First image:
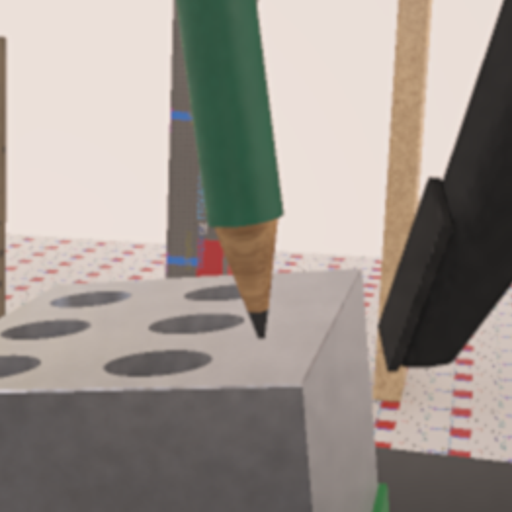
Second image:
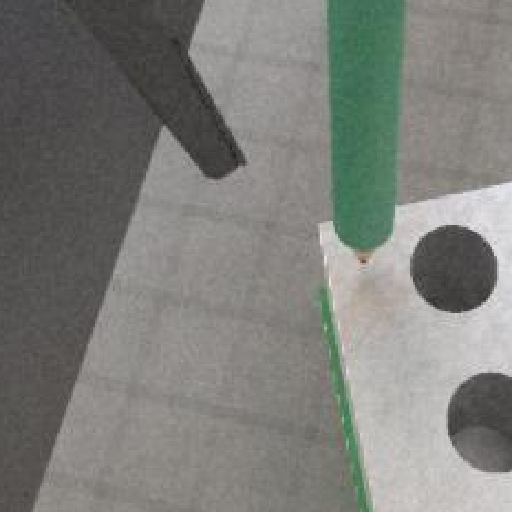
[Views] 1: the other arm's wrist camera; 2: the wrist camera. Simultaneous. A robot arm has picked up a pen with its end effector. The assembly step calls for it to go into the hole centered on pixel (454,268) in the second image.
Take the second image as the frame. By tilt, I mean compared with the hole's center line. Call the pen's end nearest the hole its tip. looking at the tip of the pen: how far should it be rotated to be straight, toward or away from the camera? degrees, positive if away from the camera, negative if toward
+4.0°
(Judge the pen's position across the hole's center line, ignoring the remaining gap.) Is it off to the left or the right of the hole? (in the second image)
left
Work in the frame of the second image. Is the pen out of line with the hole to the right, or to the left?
left
